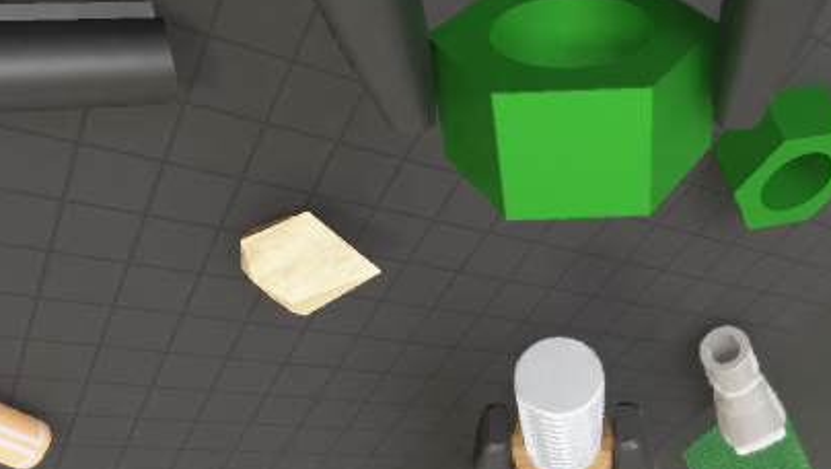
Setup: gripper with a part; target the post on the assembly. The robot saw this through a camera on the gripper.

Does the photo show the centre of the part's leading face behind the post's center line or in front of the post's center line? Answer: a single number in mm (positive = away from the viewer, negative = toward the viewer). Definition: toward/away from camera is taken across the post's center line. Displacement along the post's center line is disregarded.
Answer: -2.6

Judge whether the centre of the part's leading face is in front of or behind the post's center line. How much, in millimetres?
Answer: 2.6 mm in front

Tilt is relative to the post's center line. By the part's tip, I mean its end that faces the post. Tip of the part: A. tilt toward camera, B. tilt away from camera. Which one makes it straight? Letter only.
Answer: B

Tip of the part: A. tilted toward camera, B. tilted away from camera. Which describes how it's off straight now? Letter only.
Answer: A

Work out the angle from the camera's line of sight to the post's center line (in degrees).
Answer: 27

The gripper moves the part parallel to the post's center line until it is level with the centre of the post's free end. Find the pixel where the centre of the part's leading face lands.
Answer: (580, 385)

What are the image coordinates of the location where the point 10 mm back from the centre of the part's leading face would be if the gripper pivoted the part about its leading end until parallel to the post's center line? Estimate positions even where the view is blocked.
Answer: (577, 101)

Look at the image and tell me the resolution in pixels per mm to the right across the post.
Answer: 4.7

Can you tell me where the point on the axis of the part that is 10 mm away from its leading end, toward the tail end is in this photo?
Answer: (574, 83)

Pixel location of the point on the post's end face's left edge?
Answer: (516, 376)

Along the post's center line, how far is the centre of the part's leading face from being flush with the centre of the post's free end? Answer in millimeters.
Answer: 72.6 mm

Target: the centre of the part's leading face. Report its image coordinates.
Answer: (577, 153)

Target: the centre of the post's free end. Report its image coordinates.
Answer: (558, 375)
